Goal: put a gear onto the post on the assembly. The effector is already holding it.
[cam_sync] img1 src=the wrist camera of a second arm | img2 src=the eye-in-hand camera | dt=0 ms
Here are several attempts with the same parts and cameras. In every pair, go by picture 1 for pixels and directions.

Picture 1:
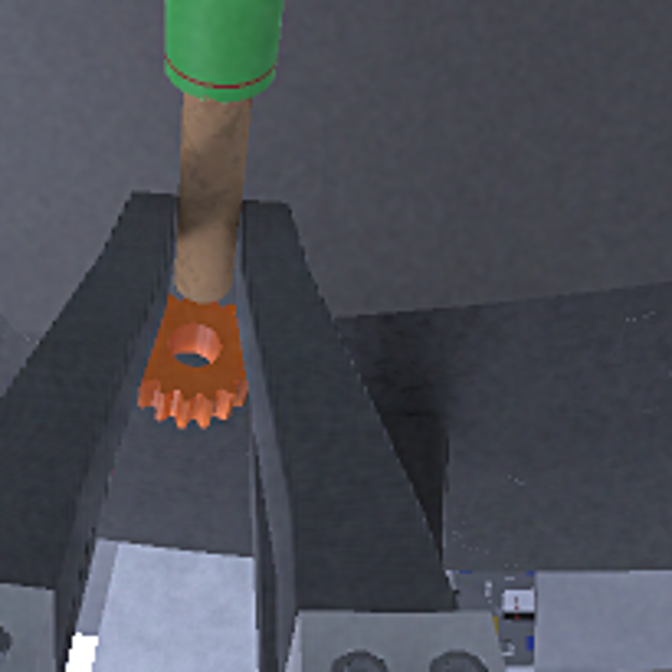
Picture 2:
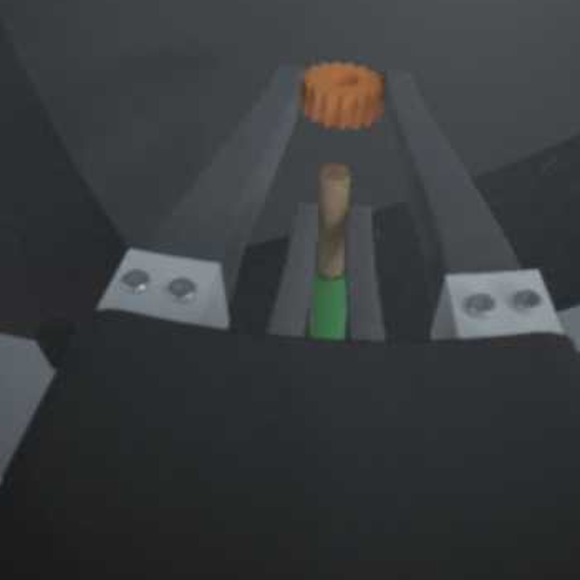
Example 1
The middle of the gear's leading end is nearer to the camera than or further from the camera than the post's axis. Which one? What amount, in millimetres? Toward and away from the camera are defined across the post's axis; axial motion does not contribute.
Further, 2.4 mm
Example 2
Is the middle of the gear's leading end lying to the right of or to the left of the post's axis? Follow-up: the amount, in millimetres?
Left, 0.8 mm
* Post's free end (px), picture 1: [203, 280]

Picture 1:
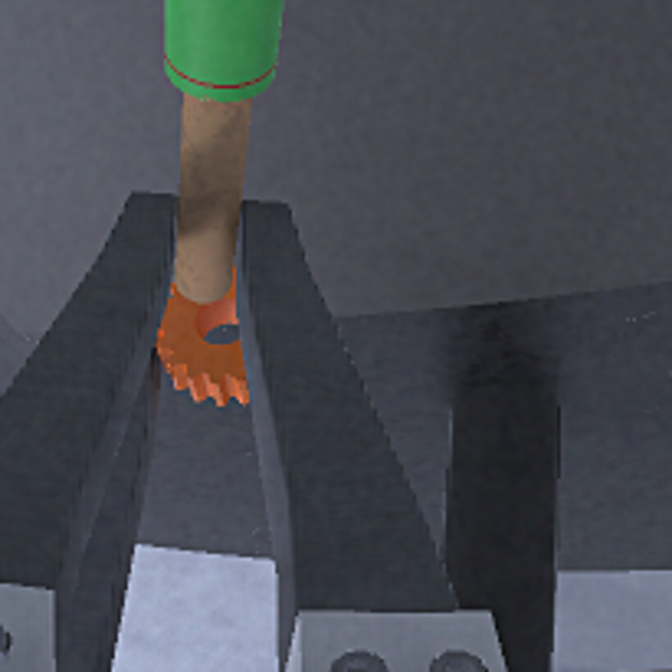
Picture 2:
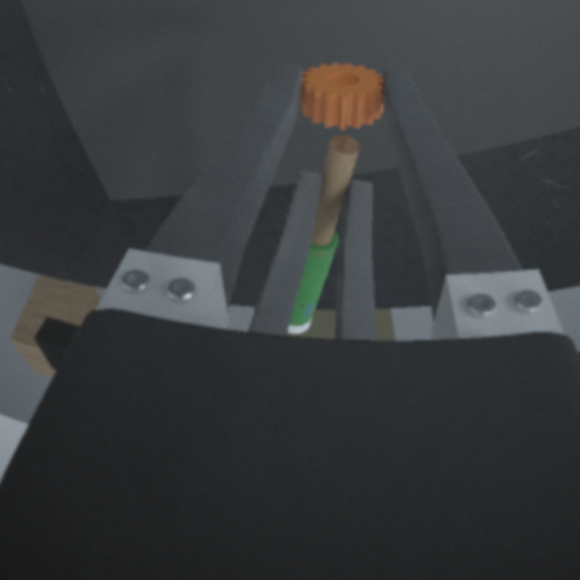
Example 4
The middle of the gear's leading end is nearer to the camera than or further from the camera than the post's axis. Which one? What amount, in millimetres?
Further, 1.2 mm
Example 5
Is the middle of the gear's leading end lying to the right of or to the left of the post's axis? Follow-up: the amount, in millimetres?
Right, 4.4 mm
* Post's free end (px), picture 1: [203, 280]

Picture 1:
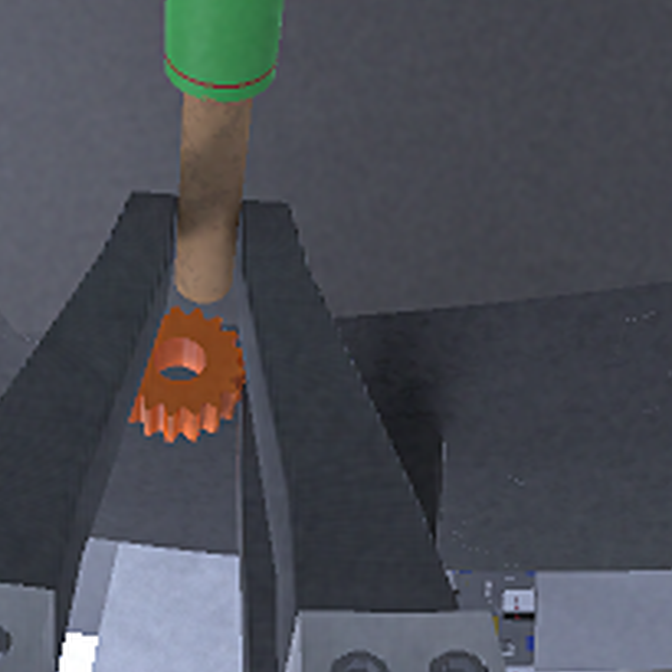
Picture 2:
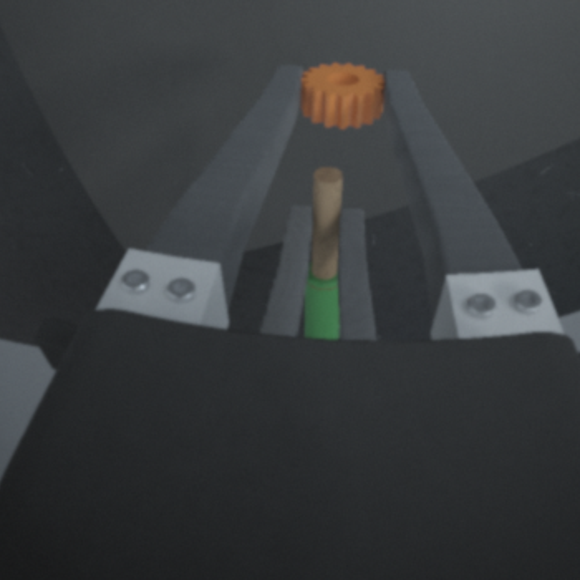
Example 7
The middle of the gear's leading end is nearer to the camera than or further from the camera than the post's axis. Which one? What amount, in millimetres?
Further, 0.1 mm
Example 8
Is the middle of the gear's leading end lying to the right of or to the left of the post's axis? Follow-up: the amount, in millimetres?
Left, 3.9 mm
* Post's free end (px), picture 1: [203, 280]

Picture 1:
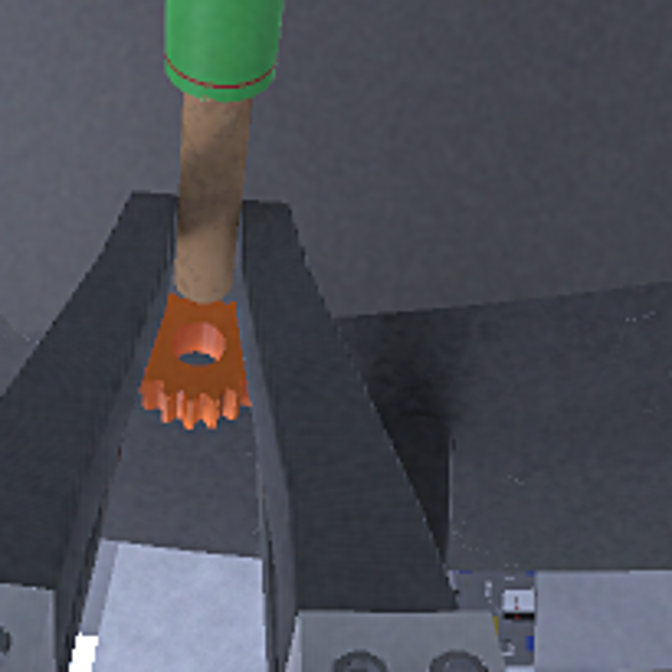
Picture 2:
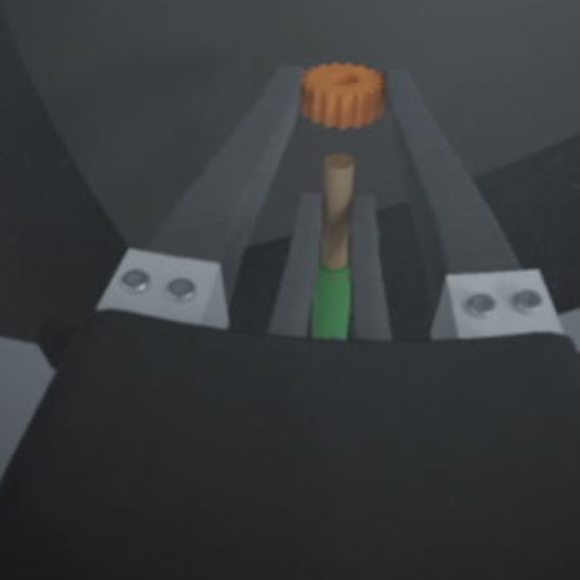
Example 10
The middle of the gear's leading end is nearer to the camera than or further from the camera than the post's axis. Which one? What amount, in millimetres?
0.0 mm
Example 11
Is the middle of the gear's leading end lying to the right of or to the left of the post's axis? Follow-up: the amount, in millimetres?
0.0 mm
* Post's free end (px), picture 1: [203, 280]
